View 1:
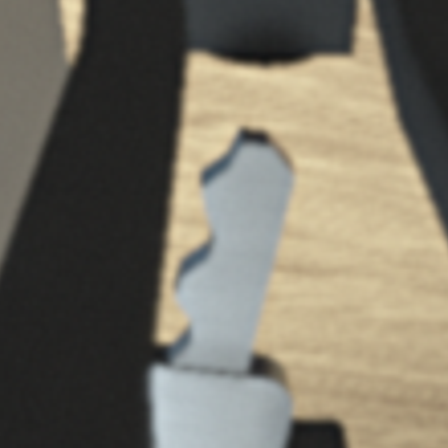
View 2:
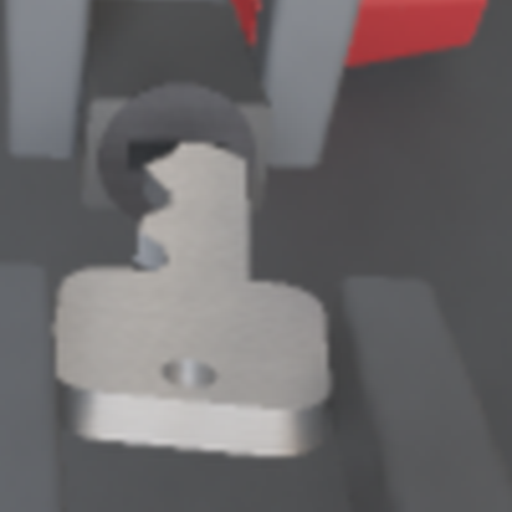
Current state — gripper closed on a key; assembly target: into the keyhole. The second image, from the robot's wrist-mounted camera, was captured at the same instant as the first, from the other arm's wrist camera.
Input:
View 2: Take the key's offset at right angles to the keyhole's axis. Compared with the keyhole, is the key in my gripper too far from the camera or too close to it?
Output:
It's too close to the camera.
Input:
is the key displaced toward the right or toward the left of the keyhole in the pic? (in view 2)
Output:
toward the right
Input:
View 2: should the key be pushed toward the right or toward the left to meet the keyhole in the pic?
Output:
toward the left
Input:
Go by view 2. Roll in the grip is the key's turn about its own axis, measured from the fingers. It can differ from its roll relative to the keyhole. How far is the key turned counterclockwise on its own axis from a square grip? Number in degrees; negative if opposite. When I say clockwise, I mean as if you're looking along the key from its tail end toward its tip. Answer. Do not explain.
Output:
0
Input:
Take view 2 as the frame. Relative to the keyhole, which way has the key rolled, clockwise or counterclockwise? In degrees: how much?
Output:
0 degrees
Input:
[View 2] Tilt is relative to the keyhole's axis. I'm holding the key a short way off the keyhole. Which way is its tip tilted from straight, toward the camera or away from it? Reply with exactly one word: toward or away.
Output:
away
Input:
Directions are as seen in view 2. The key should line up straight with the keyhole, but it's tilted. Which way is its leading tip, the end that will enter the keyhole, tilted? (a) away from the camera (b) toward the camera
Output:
a
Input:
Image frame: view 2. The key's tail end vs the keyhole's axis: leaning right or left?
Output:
Left
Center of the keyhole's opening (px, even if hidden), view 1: [254, 23]
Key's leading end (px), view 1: [254, 136]
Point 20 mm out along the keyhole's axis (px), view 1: [239, 197]
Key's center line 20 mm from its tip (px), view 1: [215, 302]
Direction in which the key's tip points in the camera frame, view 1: [0.13, -0.89, -0.44]
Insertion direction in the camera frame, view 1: [0.01, -0.90, -0.44]
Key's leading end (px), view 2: [194, 157]
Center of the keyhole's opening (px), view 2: [176, 157]
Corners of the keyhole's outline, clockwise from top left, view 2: [128, 139], [227, 143], [224, 174], [126, 170]
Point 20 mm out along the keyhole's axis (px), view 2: [200, 252]
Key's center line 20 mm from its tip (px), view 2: [191, 256]
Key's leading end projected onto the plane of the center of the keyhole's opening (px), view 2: [183, 115]
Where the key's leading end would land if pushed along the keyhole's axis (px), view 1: [262, 48]
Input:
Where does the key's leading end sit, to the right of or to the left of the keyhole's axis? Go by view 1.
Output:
Right
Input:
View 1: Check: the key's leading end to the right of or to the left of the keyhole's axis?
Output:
Right
